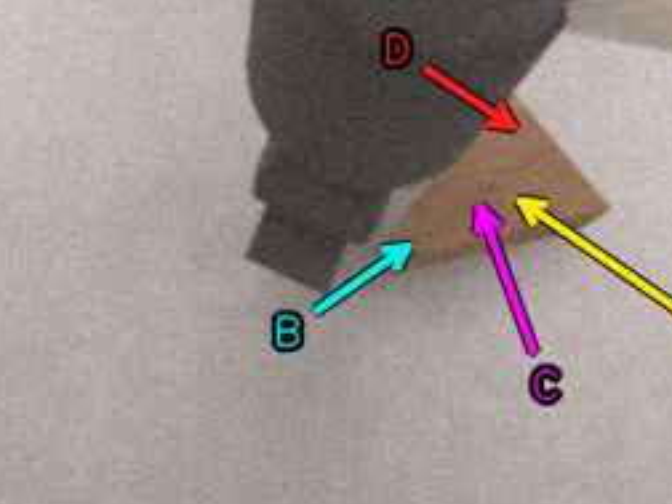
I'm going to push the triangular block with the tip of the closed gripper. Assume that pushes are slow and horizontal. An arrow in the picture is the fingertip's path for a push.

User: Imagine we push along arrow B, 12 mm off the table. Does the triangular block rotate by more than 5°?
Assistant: No
